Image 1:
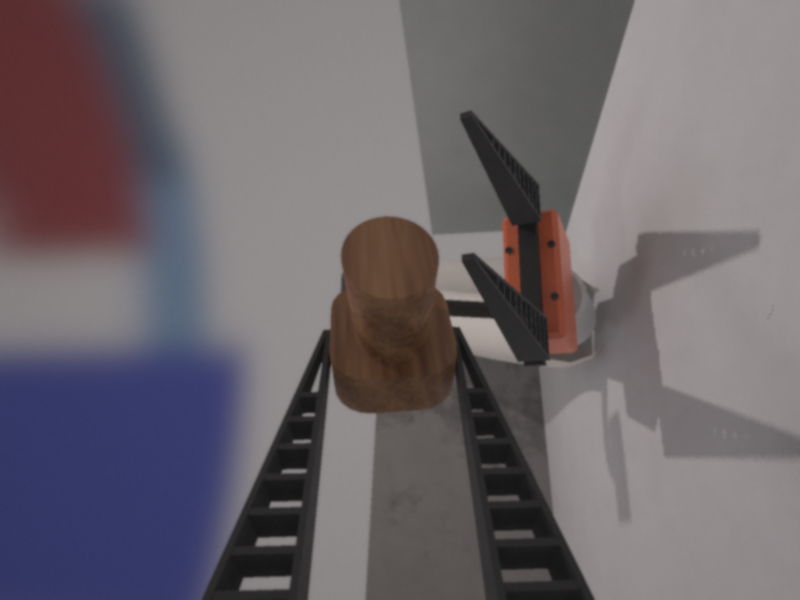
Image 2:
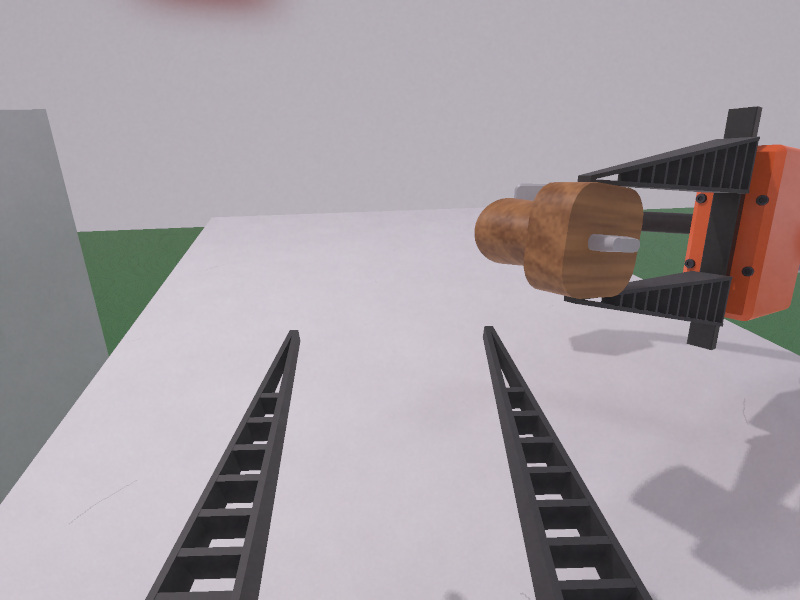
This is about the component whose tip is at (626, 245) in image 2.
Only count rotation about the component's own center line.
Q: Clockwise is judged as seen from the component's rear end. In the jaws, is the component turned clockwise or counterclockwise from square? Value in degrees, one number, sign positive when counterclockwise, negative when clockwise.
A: 3
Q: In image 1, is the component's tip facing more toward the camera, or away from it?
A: Away
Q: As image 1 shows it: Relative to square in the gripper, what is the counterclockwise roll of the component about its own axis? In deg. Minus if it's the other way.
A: 3
